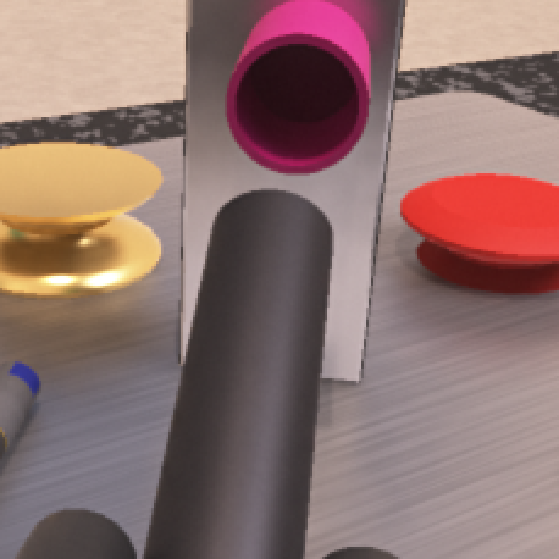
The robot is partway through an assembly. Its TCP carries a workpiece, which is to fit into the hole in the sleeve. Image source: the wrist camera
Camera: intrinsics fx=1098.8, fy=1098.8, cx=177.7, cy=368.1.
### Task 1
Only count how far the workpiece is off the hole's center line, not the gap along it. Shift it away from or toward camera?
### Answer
Toward
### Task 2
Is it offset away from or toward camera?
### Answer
Away
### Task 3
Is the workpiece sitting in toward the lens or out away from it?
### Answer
out
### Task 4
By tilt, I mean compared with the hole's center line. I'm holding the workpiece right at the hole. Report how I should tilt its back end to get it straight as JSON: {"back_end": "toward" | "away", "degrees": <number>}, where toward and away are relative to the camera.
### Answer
{"back_end": "toward", "degrees": 17.7}
